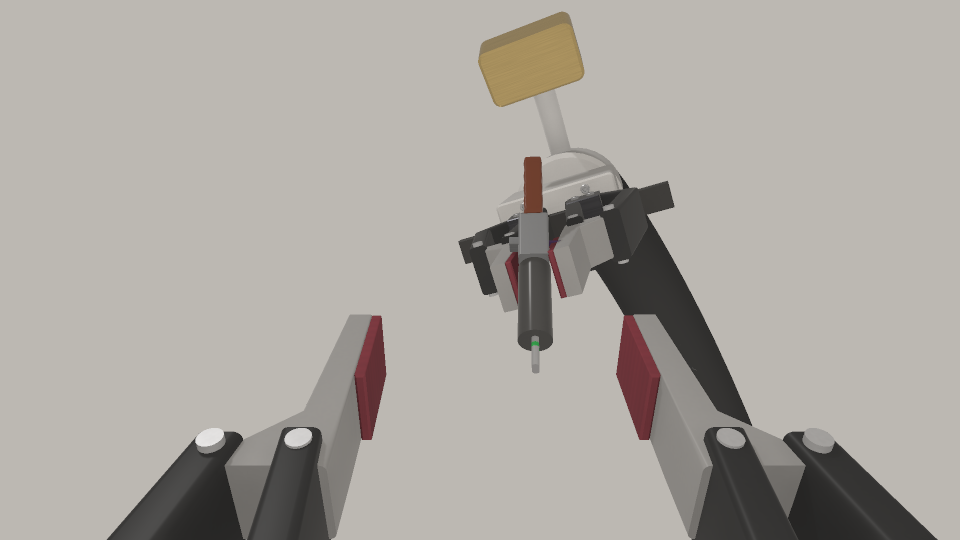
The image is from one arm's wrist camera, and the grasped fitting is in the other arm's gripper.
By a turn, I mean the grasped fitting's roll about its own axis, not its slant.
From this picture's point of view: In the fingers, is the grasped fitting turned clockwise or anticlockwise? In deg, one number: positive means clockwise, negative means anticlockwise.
15.7

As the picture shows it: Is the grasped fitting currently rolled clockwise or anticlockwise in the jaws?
clockwise

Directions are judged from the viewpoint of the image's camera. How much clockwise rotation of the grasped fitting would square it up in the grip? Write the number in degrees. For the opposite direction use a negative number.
-15.7
